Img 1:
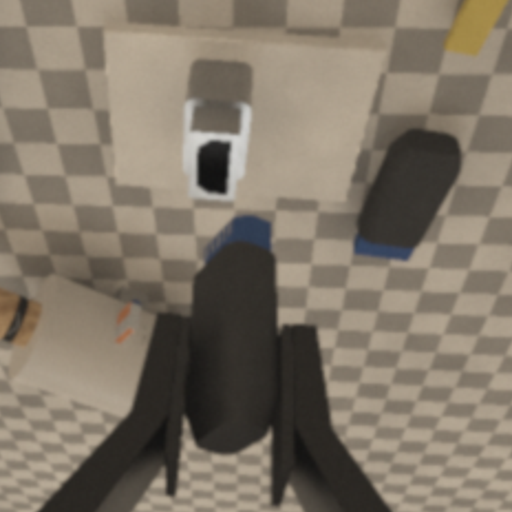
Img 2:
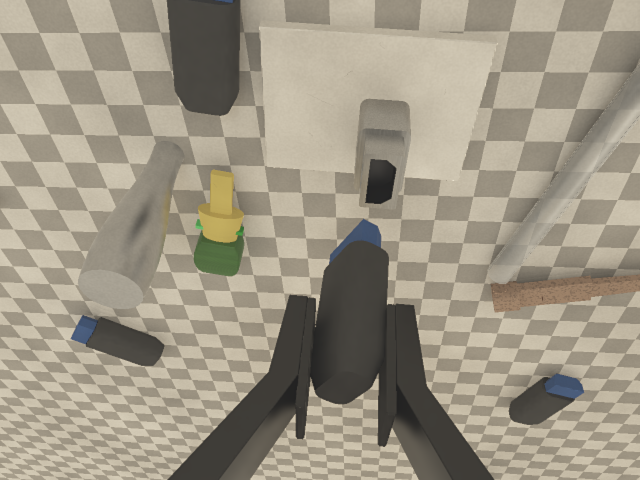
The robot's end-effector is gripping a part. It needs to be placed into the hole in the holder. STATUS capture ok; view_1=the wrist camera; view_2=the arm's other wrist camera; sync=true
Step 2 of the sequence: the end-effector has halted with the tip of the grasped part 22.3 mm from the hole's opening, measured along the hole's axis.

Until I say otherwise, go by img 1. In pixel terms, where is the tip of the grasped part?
(234, 237)
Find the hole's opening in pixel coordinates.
(213, 168)
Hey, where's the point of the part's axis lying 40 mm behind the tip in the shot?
(231, 417)
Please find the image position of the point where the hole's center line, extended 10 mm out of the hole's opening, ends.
(210, 199)
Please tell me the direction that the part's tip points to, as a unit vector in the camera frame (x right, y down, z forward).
[0.05, -0.78, 0.62]
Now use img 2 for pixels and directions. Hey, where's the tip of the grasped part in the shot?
(357, 242)
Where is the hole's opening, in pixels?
(380, 182)
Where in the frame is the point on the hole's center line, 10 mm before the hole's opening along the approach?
(380, 206)
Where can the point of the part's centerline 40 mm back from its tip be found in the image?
(344, 372)
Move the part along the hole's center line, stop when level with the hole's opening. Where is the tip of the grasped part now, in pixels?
(360, 186)
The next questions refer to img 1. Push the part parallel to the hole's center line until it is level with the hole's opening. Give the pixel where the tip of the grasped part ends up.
(238, 163)
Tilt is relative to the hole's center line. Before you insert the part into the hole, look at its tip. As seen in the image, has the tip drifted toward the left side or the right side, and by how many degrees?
The left side, 2 degrees
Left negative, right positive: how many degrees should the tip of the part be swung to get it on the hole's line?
2°
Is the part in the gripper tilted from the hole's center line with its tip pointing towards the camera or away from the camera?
Towards
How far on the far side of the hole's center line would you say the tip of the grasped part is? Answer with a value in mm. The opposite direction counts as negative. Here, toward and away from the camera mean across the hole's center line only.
-2
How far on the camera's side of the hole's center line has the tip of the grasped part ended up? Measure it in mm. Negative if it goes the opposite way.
2
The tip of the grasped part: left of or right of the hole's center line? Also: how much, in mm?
Right, 6 mm
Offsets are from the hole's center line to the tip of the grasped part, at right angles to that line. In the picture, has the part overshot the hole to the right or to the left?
It has overshot to the right.
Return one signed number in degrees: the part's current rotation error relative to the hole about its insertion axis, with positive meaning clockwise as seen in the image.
28
